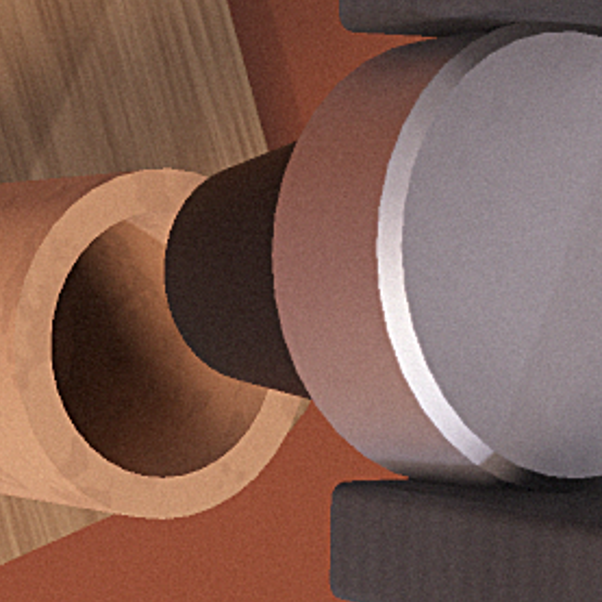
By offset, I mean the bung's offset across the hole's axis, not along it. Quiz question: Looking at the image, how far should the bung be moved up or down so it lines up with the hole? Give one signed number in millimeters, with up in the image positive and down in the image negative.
-5.7 mm

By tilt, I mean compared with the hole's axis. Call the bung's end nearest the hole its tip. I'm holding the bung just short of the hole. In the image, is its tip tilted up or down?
Down

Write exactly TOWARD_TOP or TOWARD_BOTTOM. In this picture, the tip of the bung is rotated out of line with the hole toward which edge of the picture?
TOWARD_BOTTOM

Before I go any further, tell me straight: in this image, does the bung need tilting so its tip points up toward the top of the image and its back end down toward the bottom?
Yes
